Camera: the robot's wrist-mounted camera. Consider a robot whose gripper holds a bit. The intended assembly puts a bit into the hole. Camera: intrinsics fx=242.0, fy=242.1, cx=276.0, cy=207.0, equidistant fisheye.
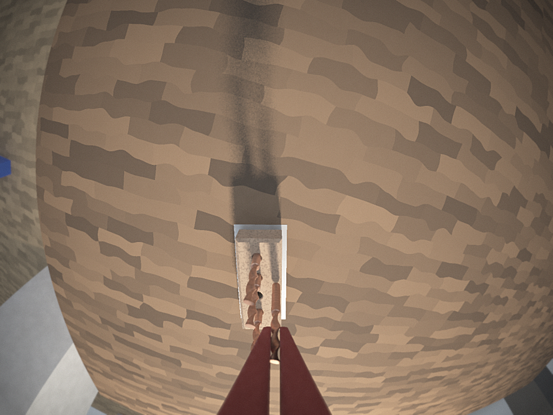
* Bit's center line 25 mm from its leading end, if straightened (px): [275, 313]
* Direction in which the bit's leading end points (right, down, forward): [0.01, -0.25, 0.97]
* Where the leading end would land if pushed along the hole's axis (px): [276, 284]
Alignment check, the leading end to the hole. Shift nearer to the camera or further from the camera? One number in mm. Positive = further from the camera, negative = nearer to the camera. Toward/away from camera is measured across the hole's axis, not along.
8.5
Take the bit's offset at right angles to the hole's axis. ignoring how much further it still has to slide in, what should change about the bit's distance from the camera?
make it farther
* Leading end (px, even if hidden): [276, 285]
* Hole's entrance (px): [258, 295]
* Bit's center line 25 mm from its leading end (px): [275, 314]
